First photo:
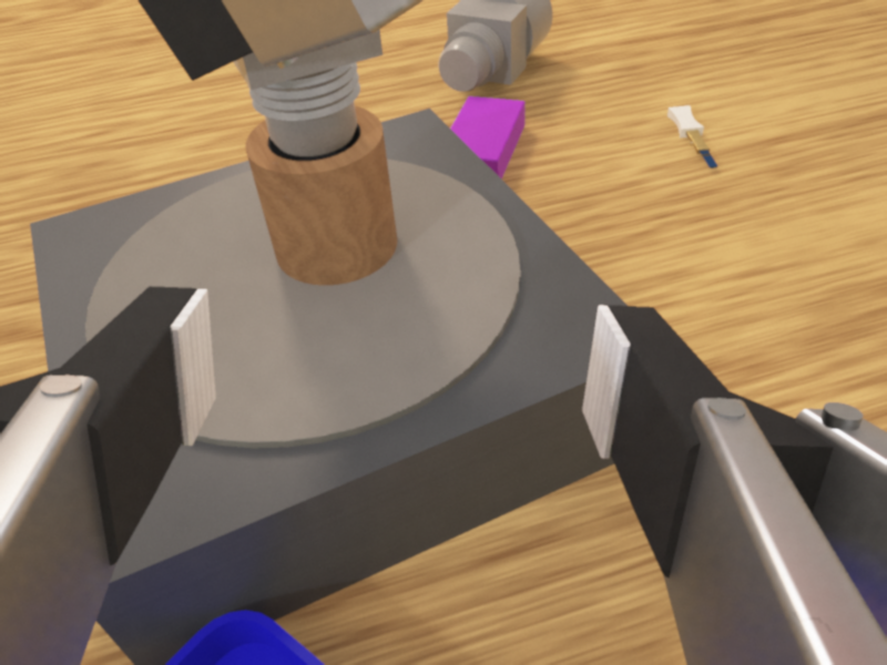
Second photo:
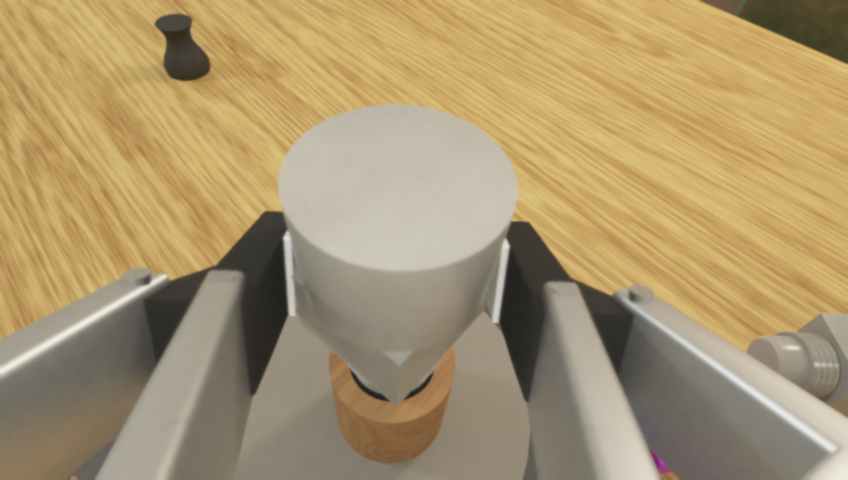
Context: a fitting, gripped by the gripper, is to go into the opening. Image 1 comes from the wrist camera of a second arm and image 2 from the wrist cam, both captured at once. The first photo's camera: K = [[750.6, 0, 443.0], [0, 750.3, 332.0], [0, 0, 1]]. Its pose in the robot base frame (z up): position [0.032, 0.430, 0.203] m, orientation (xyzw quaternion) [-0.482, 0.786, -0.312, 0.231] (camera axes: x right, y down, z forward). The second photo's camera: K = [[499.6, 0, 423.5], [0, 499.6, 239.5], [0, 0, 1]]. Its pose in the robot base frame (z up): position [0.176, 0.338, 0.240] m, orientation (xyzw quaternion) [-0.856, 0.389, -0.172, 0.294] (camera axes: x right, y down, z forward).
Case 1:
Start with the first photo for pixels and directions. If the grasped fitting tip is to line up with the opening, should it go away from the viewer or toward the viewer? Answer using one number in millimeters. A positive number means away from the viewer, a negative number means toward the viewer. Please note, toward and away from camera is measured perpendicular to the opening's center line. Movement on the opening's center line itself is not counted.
0.1
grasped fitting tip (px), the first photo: [315, 135]
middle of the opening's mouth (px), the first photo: [314, 136]
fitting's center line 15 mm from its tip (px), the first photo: [305, 88]
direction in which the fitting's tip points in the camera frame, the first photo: [0.06, 0.71, 0.70]
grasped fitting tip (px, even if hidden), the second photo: [392, 360]
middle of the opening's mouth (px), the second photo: [392, 359]
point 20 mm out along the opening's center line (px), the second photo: [393, 328]
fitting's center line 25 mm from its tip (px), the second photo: [394, 320]
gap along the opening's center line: 0.2 mm
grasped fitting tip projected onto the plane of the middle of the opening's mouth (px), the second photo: [392, 360]
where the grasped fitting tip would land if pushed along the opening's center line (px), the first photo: [315, 136]
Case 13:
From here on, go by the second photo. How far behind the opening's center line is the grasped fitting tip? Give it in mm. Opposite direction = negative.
-0.3
